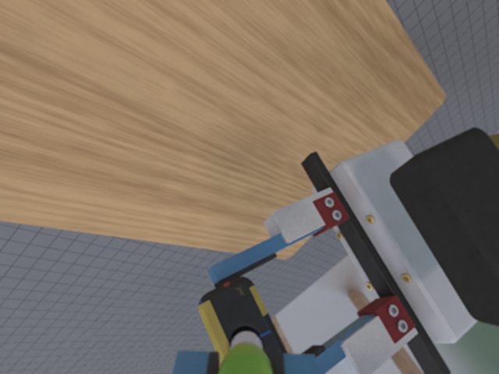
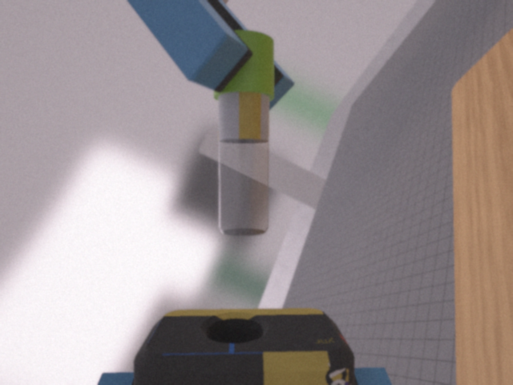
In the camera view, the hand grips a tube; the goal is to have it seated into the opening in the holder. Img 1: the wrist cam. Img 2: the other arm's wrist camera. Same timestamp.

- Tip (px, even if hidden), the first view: [246, 348]
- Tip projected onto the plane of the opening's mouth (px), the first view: [246, 336]
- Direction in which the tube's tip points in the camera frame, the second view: [0.00, 1.00, 0.06]
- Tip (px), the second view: [243, 231]
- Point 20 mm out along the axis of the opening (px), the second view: [234, 238]
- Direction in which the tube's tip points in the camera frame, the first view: [0.00, 0.28, 0.96]
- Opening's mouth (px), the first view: [245, 343]
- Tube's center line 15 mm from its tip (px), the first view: [246, 358]
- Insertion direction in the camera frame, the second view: [0.00, 1.00, 0.06]
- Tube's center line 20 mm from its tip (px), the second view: [243, 138]
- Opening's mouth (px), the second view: [234, 326]
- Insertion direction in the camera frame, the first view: [0.00, 0.28, 0.96]
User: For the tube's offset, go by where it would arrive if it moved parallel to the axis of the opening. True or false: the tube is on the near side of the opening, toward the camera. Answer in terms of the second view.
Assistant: True
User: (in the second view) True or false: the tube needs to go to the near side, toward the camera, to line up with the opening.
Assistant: False
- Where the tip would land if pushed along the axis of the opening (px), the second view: [243, 329]
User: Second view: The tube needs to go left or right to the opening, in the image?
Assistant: Left
